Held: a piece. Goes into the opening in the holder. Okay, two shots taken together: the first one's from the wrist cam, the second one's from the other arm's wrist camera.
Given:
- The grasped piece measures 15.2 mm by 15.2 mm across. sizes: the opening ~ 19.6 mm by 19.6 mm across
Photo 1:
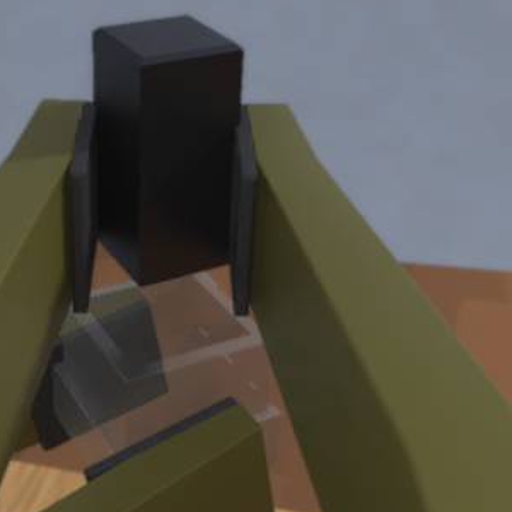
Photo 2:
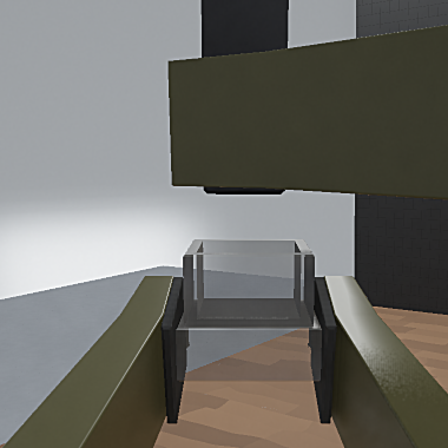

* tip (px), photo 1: (162, 254)
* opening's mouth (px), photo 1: (163, 316)
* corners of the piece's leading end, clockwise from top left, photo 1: (102, 243), (181, 225), (224, 265), (141, 287)
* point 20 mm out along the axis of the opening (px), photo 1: (166, 201)
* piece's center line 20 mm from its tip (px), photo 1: (164, 132)
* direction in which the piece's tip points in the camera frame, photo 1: [-0.01, 0.89, 0.46]
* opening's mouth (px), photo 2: (248, 246)
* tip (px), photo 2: (244, 192)
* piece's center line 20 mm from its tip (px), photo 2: (244, 84)
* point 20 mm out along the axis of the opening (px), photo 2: (248, 142)
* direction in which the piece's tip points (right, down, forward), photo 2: [-0.01, 0.96, 0.26]
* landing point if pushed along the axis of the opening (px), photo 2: (244, 246)
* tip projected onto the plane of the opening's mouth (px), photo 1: (161, 313)

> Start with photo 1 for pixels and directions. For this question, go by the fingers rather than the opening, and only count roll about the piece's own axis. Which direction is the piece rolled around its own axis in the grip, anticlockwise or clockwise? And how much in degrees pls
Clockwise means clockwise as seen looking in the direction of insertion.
27° anticlockwise

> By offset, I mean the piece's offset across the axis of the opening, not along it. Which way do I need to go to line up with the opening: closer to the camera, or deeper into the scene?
Closer to the camera.

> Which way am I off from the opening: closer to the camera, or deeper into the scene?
Deeper into the scene.

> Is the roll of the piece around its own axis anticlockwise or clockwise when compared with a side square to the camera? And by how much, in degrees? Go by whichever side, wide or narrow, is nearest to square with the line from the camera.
27° anticlockwise

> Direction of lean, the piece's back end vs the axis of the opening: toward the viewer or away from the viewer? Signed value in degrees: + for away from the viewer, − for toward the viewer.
0

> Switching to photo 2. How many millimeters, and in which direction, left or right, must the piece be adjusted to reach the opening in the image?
0.9 mm, right

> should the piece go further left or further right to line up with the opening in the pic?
further right
